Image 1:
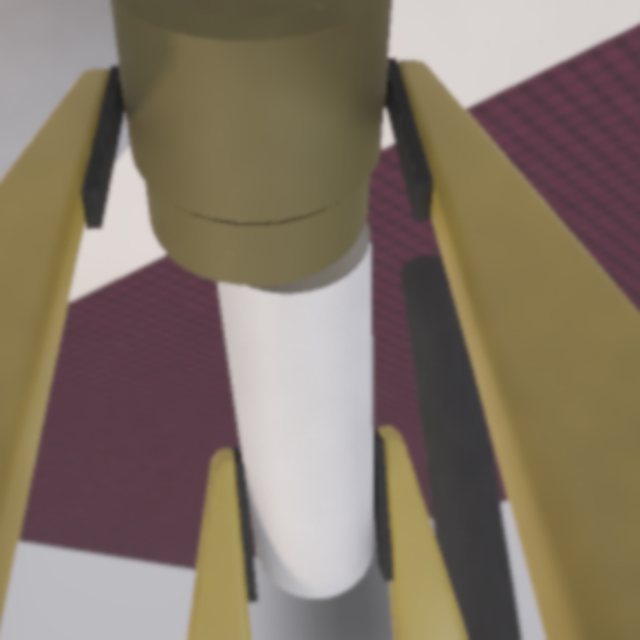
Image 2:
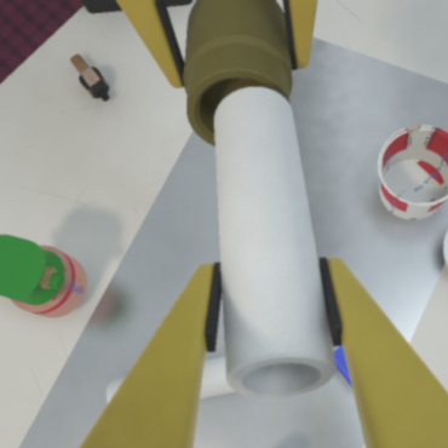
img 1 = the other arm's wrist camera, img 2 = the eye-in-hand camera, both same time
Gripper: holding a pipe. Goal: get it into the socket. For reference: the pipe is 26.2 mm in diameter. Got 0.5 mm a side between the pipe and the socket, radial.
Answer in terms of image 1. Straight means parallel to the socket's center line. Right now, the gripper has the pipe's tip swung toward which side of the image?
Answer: Left

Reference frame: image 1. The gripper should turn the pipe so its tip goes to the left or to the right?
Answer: So the tip goes to the right.

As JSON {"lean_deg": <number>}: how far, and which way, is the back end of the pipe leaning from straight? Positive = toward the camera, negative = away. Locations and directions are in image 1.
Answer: {"lean_deg": 2.2}

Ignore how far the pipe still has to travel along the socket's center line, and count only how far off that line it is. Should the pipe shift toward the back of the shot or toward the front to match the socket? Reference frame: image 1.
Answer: Toward the back

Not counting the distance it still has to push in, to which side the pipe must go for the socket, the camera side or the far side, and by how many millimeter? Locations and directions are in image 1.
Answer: To the far side, 1 mm.

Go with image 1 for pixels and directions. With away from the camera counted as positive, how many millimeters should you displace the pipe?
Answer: 1 mm

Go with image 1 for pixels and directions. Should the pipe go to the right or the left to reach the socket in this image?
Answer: The left

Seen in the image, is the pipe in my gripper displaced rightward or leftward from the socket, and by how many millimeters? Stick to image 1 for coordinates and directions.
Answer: Rightward, 5 mm
